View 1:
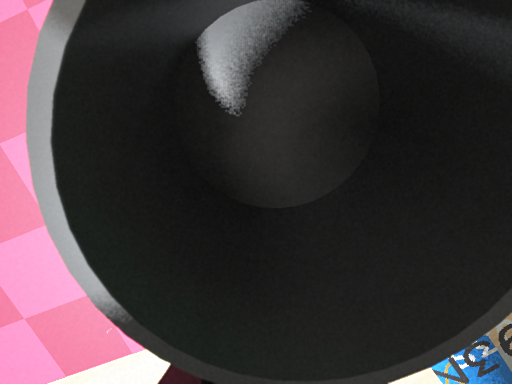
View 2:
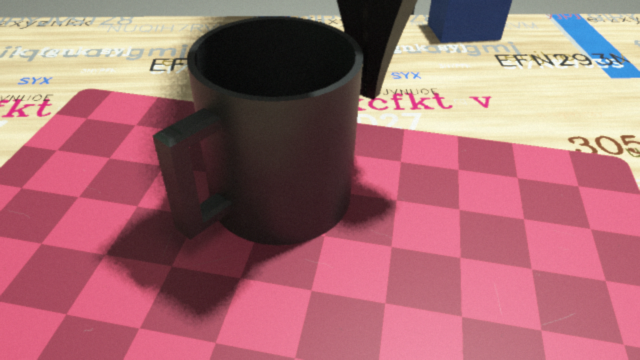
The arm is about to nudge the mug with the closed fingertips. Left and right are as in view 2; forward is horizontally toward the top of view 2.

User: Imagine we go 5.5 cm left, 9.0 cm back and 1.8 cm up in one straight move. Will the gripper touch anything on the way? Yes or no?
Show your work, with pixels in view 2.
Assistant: Path of the gripper's tip: [367, 95] to [262, 166]
Height above the table: 4.3 cm to 6.1 cm
After 1.2 cm, a finger hits the mug at [331, 25].
Answer: Yes
